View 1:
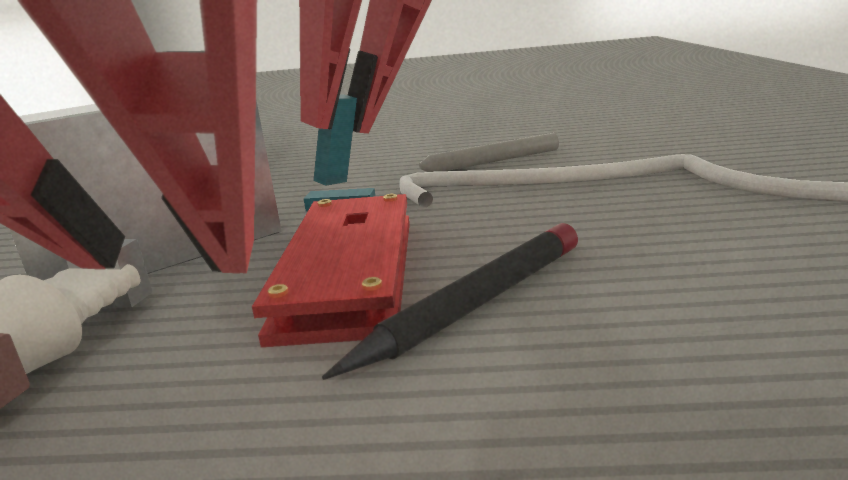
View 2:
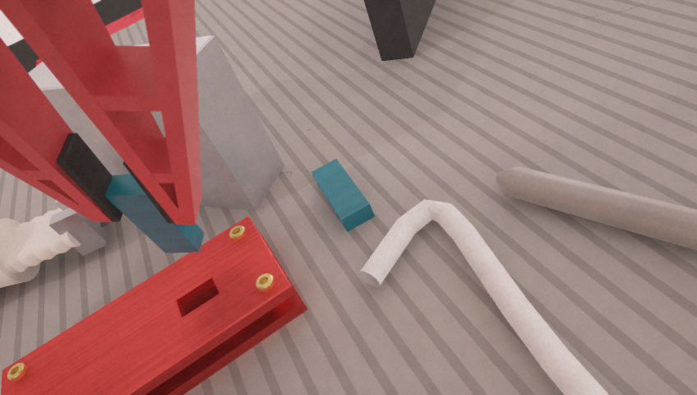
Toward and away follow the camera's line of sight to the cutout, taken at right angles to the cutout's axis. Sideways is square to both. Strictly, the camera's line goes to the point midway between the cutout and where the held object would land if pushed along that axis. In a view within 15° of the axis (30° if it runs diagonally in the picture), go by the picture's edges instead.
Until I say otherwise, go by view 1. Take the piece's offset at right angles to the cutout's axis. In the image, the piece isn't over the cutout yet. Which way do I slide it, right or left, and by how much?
Right, 6.3 mm
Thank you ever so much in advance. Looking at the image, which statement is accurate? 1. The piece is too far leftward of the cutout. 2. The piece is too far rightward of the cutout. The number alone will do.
1
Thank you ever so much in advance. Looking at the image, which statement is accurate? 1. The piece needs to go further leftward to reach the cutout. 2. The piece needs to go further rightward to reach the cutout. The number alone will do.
2
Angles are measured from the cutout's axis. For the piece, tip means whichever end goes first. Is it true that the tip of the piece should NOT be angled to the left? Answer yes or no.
yes
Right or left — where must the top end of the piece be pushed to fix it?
It must be pushed to the left.
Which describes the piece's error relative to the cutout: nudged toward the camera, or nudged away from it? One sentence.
It's nudged away from the camera.
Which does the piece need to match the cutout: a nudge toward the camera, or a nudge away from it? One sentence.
It needs a nudge toward the camera.
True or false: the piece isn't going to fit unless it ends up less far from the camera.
True
